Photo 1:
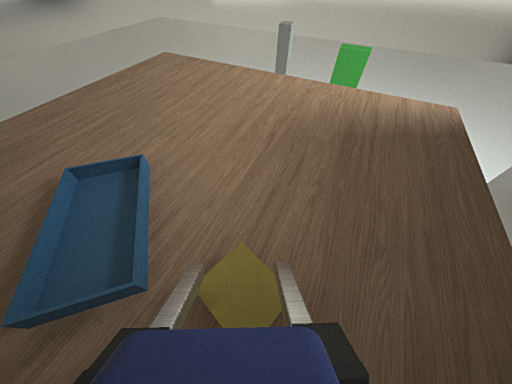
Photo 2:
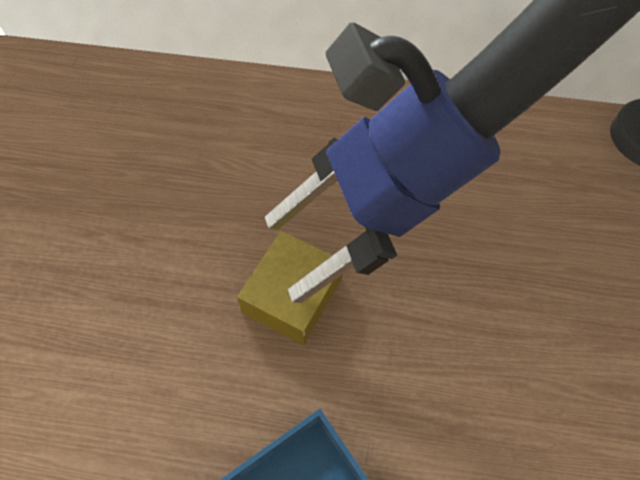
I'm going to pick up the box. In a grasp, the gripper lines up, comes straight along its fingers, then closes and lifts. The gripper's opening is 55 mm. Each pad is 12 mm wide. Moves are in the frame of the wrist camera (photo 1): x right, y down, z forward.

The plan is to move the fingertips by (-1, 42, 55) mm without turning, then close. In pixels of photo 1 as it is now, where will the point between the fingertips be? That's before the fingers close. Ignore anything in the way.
(242, 287)

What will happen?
A finger hits the box on the way in.
